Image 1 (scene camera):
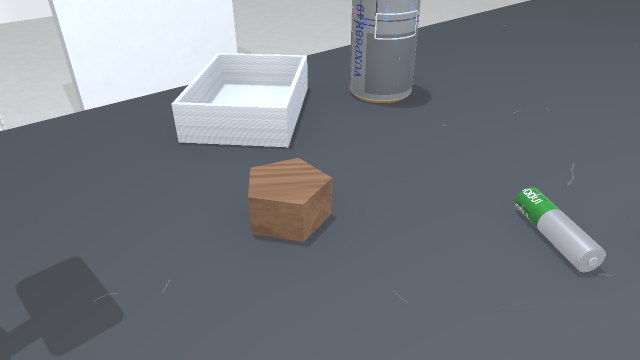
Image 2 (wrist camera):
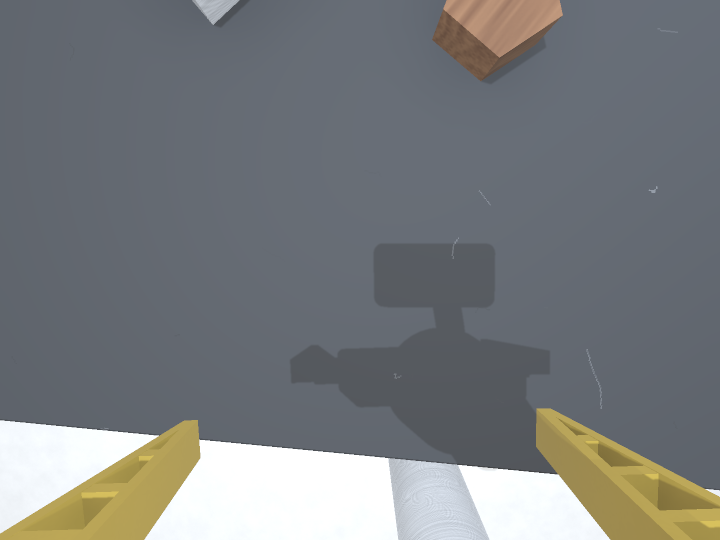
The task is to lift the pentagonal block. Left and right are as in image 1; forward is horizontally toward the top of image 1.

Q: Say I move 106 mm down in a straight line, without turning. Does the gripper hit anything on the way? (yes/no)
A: no
